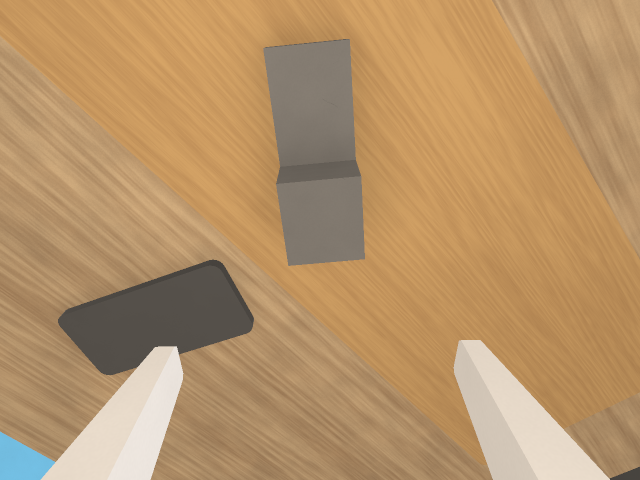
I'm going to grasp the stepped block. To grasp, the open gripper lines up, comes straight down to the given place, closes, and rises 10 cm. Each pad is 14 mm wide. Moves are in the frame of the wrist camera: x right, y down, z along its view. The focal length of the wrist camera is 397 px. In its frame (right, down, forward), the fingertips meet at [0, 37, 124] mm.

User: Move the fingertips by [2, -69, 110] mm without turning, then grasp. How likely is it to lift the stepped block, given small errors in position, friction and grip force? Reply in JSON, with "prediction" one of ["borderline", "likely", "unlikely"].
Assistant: {"prediction": "likely"}
